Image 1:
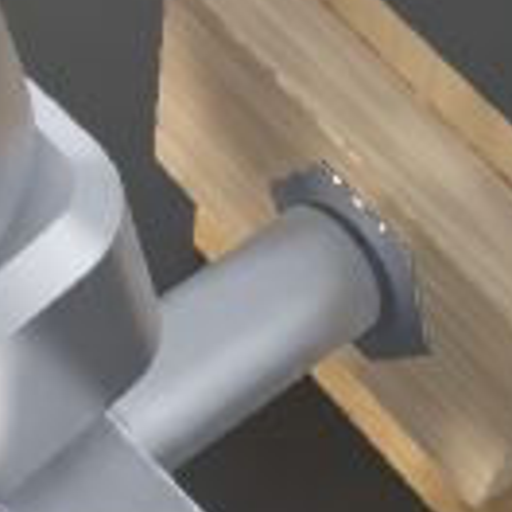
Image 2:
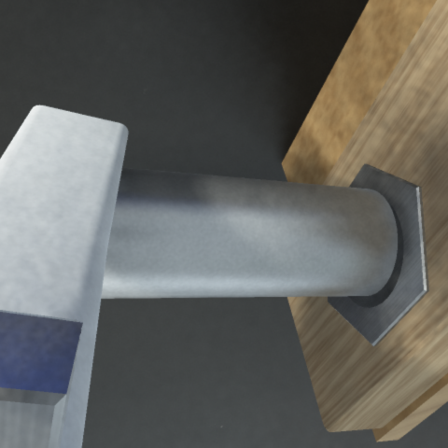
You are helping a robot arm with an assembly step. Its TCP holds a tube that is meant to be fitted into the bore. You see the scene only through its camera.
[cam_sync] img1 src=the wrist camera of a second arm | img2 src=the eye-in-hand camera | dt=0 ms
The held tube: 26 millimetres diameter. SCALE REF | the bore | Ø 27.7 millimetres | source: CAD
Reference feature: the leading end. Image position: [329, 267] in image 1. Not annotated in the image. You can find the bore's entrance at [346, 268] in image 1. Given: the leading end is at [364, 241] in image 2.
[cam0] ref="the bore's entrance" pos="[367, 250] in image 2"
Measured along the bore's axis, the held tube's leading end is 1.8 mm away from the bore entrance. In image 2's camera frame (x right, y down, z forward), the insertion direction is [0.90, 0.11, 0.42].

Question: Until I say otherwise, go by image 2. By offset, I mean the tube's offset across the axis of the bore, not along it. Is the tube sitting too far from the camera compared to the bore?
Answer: No
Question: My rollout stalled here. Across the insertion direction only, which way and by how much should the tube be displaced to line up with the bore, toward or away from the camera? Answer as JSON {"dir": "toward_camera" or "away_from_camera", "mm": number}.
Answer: {"dir": "away_from_camera", "mm": 1.1}
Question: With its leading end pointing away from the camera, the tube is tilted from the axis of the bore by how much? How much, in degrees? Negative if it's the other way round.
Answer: -1
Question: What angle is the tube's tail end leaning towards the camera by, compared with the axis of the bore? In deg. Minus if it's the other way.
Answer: -1
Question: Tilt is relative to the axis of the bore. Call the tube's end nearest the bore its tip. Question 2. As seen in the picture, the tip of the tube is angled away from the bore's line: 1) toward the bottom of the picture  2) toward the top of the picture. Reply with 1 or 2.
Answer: 2
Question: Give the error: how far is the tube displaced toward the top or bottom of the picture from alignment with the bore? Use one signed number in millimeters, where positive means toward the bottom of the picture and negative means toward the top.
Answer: -2.1 mm
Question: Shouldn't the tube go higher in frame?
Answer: No
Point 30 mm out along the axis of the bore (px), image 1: [217, 354]
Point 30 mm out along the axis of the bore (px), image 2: [257, 241]
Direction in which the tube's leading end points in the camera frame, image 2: [0.91, 0.07, 0.41]
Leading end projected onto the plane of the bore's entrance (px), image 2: [370, 242]
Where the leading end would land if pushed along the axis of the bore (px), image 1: [337, 262]
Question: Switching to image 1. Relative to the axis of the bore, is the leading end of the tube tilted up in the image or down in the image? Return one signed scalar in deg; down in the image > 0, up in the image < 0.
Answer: -1
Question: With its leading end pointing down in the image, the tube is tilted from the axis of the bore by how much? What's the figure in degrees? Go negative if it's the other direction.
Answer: -1
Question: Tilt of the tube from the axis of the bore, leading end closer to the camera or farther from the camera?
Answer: Farther
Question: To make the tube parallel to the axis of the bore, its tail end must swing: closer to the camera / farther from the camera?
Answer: Farther
